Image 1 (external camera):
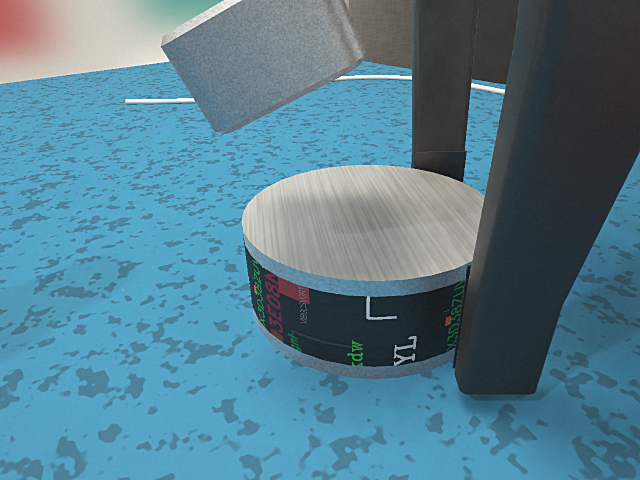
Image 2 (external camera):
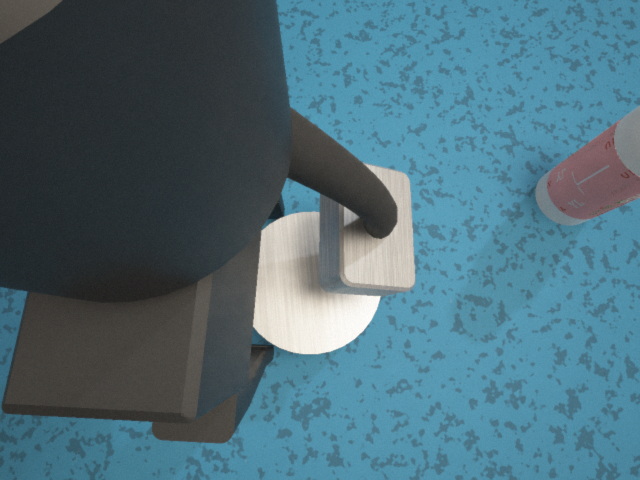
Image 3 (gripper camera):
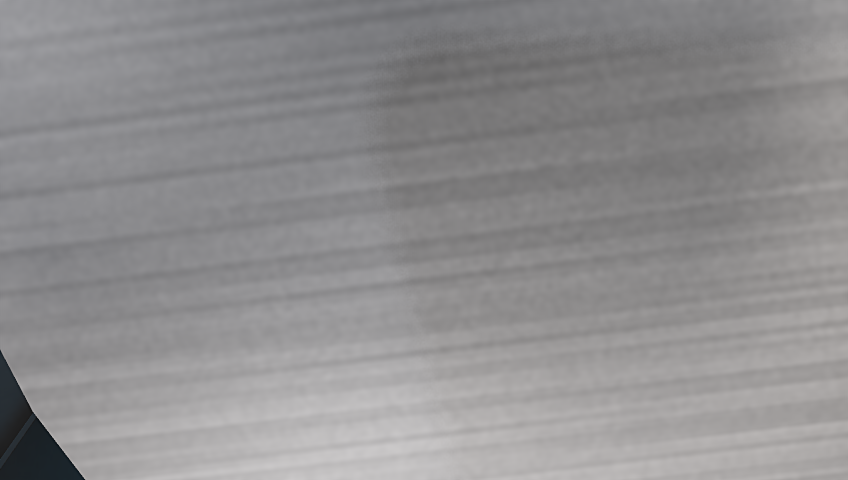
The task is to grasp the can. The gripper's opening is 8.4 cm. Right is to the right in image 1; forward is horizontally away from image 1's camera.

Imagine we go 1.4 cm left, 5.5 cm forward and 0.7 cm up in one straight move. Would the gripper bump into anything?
Yes.
